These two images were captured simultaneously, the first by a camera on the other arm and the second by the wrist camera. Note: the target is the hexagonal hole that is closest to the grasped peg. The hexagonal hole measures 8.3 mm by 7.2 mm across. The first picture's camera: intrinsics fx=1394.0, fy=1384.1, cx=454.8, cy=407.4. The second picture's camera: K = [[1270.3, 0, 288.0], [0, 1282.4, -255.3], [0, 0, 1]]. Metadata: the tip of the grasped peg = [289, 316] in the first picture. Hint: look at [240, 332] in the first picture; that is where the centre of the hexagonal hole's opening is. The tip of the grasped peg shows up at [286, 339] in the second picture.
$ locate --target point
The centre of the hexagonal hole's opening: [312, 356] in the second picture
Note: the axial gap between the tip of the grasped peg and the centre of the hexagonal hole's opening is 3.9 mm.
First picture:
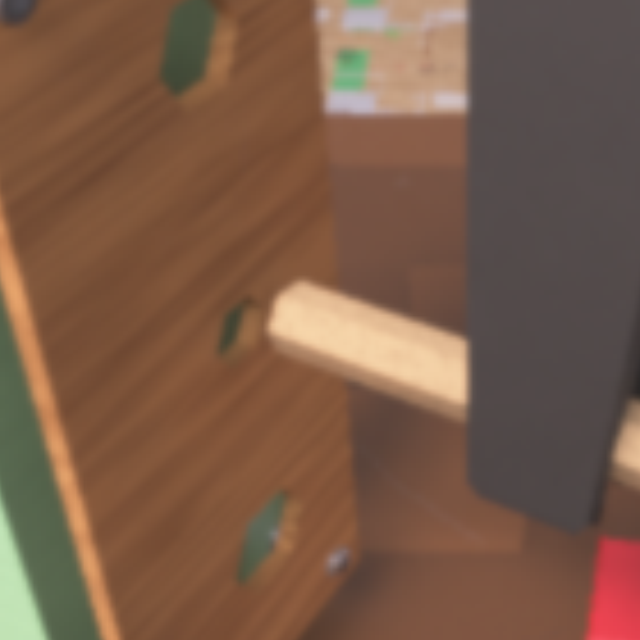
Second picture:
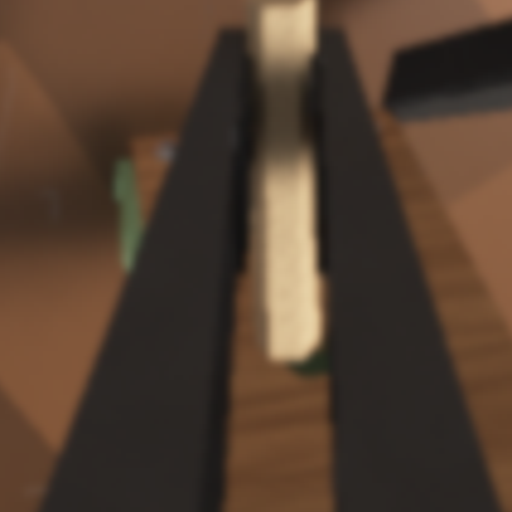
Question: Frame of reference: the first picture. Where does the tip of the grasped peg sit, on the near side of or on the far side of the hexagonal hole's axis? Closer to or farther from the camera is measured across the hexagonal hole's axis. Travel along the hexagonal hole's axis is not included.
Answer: far side
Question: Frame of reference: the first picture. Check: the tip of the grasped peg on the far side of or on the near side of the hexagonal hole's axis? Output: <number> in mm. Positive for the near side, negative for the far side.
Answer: -1.5
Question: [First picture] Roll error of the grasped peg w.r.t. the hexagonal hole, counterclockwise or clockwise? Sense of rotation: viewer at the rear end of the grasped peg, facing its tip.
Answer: clockwise
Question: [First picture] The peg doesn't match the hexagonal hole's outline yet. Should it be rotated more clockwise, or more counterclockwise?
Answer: It should be rotated more counterclockwise.
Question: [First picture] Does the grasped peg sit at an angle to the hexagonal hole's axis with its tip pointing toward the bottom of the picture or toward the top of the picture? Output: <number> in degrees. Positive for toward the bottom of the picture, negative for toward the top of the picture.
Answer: 0
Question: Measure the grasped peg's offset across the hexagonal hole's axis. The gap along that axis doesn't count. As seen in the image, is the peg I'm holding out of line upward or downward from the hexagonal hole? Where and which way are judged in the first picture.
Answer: upward
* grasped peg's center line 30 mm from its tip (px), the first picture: [547, 411]
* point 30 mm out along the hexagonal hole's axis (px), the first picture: [494, 428]
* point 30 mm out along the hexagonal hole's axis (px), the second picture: [309, 137]
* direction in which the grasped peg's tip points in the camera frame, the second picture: [0.01, 0.97, 0.24]
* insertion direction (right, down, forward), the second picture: [0.01, 0.97, 0.24]
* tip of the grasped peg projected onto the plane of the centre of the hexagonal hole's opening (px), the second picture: [287, 367]
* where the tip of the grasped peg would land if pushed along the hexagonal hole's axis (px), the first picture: [258, 305]
